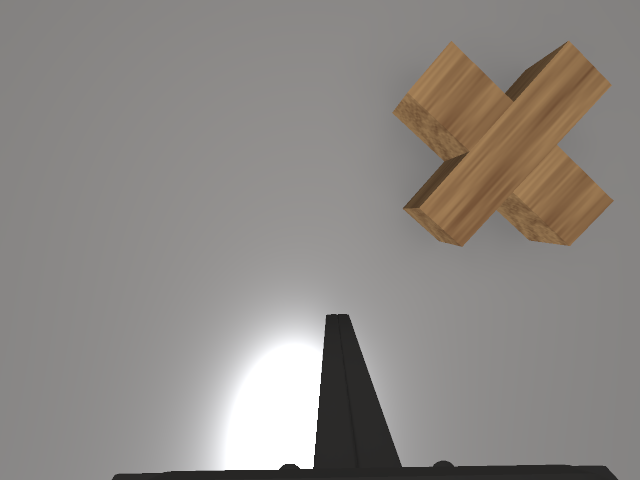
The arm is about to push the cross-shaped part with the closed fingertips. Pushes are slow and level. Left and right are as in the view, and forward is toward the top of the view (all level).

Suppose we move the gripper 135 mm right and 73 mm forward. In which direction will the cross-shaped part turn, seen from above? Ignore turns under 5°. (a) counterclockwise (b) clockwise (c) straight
a

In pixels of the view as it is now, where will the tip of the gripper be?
(592, 185)
